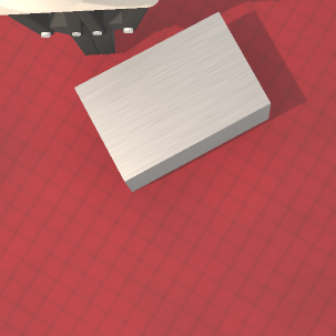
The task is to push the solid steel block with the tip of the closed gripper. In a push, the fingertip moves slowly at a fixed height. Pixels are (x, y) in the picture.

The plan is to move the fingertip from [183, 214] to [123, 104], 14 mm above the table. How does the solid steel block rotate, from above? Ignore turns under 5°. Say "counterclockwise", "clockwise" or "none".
clockwise
